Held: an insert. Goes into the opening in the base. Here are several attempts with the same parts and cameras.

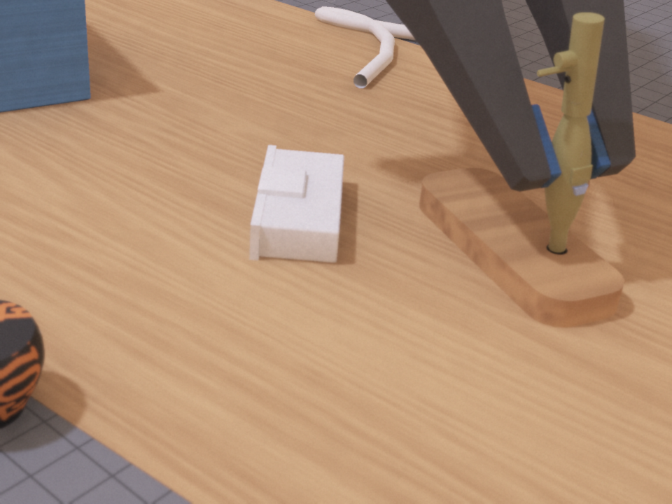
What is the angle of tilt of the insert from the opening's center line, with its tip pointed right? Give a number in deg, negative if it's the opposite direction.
4
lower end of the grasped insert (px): [557, 247]
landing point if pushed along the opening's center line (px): [556, 249]
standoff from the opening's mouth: 0 mm

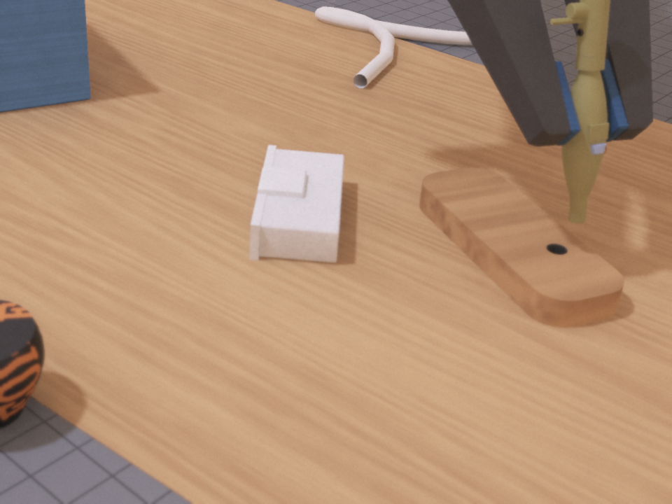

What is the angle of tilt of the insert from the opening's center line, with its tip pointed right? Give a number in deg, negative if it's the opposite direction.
8
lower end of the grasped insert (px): [577, 220]
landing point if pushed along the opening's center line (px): [570, 250]
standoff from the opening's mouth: 8 mm

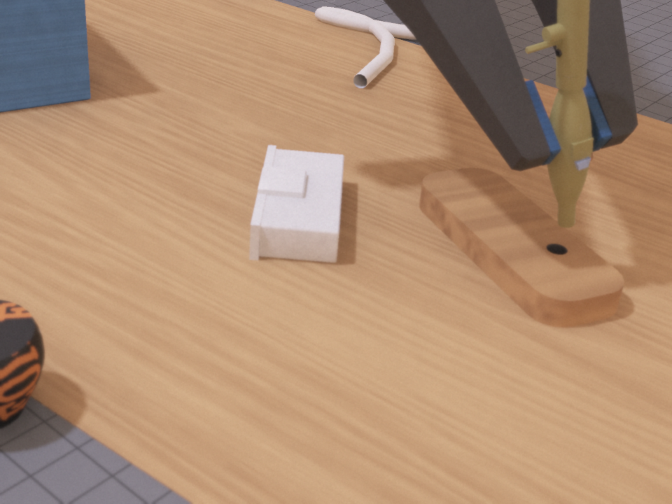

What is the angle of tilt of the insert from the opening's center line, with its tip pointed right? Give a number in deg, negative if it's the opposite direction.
9
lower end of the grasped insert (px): [566, 223]
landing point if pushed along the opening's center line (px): [559, 251]
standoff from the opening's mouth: 7 mm

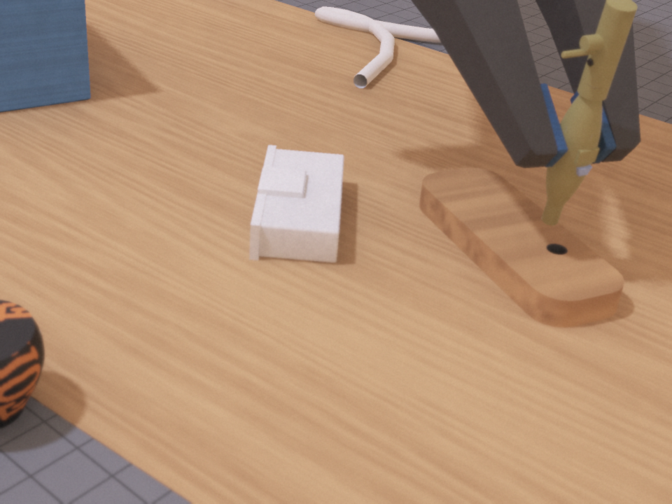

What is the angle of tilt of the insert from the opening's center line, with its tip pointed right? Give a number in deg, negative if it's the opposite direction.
-5
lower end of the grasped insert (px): [549, 220]
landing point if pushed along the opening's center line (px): [545, 239]
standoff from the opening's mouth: 5 mm

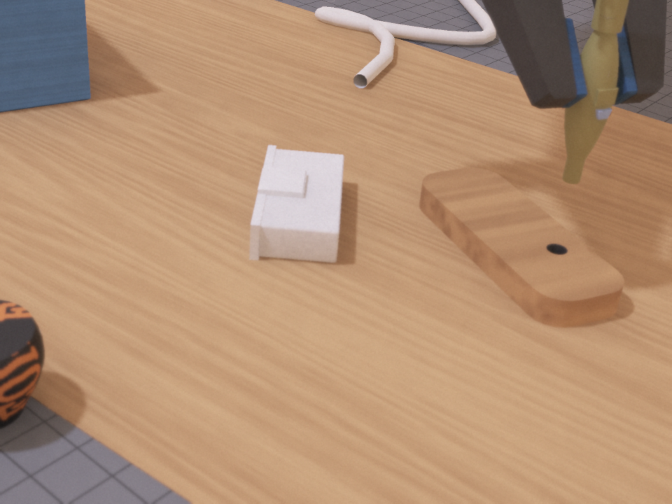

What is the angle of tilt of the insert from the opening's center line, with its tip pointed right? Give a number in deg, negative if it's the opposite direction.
0
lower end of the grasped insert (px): [571, 180]
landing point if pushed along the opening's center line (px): [554, 250]
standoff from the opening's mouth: 18 mm

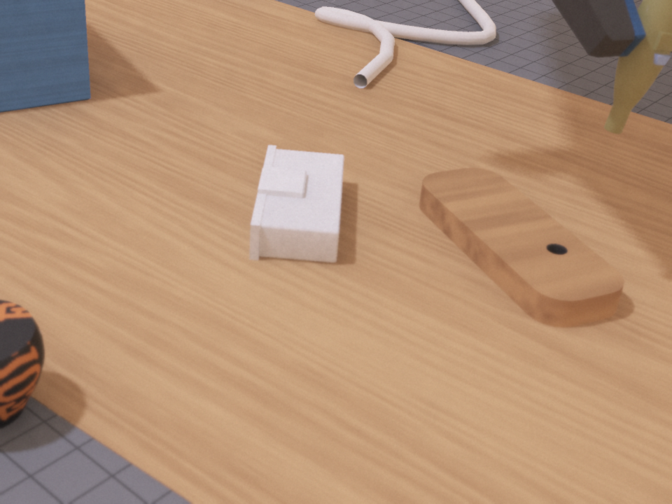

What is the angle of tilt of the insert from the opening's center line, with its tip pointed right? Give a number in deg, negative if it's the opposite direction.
-8
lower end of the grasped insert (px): [612, 130]
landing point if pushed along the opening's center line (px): [581, 255]
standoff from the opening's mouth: 30 mm

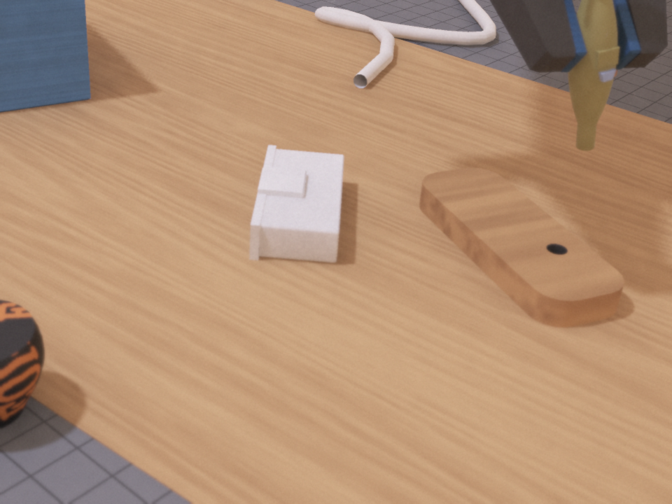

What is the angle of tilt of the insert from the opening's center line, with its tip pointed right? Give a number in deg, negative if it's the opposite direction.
8
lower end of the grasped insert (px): [585, 146]
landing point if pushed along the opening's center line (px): [559, 257]
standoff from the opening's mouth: 27 mm

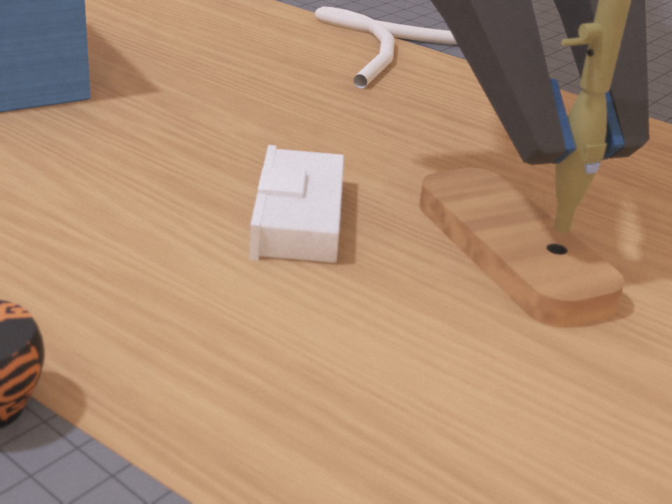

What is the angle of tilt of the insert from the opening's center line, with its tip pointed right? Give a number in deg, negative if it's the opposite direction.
0
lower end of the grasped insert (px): [561, 228]
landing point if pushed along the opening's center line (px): [556, 249]
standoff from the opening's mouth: 5 mm
